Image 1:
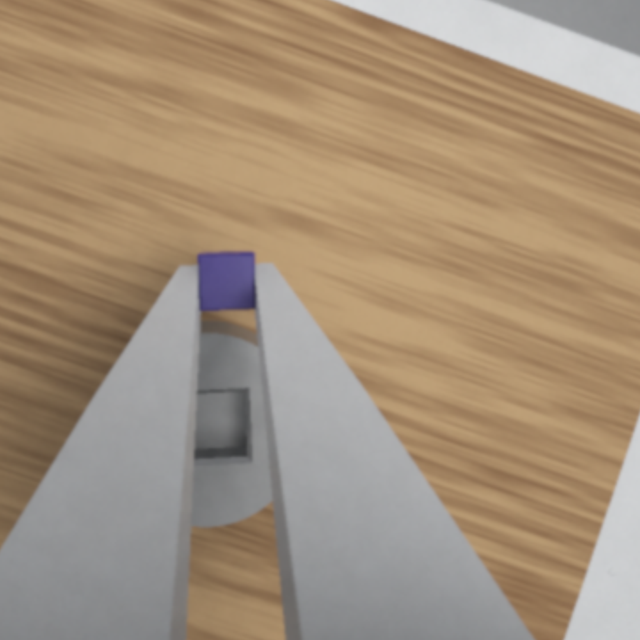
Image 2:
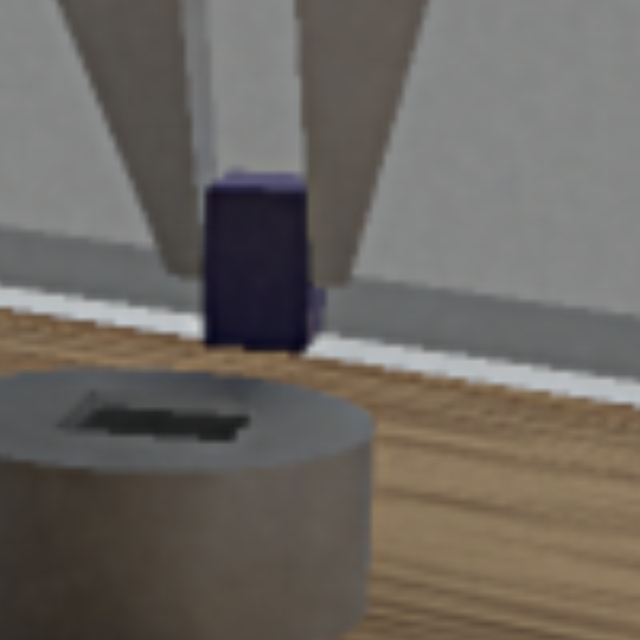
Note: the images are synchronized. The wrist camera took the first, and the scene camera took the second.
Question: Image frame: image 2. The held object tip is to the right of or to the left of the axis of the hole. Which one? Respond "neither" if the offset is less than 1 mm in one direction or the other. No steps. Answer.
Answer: right
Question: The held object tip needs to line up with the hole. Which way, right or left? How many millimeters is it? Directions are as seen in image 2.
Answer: left, 12.8 mm
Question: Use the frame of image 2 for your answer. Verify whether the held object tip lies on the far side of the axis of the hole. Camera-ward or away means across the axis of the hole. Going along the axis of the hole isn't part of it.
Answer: yes
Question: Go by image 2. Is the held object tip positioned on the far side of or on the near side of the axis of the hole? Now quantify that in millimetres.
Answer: far side, 42.9 mm
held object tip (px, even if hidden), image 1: (226, 275)
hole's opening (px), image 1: (213, 427)
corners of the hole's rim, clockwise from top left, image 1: (179, 396), (245, 392), (247, 458), (181, 462)
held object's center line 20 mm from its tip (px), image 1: (226, 281)
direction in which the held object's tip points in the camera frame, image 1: [-0.03, 0.00, 1.00]
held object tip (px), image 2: (262, 341)
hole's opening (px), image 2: (159, 416)
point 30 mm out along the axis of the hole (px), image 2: (168, 173)
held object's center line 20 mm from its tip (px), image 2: (268, 195)
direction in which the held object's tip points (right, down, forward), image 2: [-0.05, 0.98, 0.17]
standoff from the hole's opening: 1.1 mm
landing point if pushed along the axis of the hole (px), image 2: (262, 349)
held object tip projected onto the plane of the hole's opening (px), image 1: (226, 275)
